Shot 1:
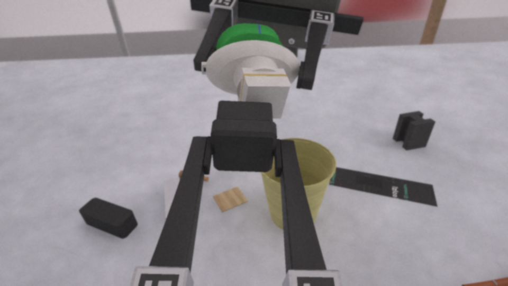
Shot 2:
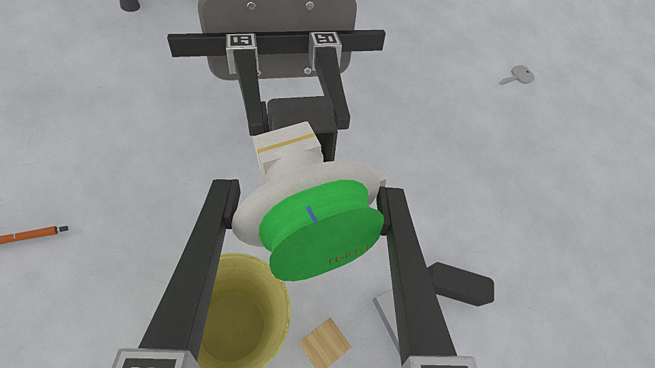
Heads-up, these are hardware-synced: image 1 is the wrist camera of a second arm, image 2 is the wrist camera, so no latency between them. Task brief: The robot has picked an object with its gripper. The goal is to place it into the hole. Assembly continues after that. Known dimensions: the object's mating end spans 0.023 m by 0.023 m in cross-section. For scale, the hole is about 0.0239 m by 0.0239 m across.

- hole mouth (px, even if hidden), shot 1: [244, 120]
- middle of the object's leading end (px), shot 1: [265, 103]
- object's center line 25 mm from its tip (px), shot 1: [256, 76]
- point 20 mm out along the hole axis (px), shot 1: [245, 96]
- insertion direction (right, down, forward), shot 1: [0.00, 0.75, -0.66]
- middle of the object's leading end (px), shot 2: [282, 147]
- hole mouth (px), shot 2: [306, 154]
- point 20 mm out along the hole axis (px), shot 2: [313, 187]
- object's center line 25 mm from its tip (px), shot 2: [303, 191]
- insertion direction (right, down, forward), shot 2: [-0.19, -0.75, 0.64]
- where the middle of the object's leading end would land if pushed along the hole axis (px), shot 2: [281, 141]
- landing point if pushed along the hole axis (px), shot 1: [265, 108]
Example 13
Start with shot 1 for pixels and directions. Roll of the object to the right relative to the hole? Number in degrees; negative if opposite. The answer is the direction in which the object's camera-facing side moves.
6
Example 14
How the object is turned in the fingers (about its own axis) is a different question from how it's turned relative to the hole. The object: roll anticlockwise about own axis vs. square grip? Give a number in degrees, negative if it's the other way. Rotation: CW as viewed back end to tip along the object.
5
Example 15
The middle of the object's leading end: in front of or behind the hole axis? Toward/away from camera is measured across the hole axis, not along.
in front
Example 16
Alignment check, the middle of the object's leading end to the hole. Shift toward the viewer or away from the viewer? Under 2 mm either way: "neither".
away
